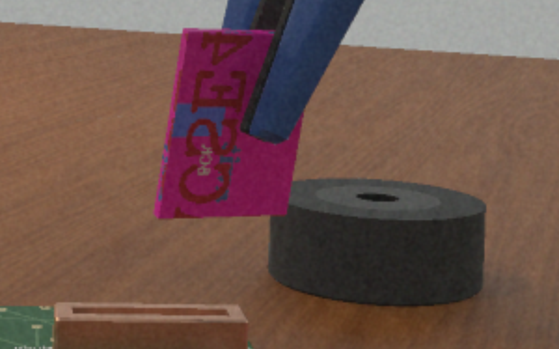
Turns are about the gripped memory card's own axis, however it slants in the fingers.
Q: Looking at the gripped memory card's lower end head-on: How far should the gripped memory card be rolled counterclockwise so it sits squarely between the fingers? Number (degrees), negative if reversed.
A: -3
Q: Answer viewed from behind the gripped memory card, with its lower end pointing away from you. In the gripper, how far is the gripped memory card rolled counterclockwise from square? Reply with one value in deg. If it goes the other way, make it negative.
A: -3
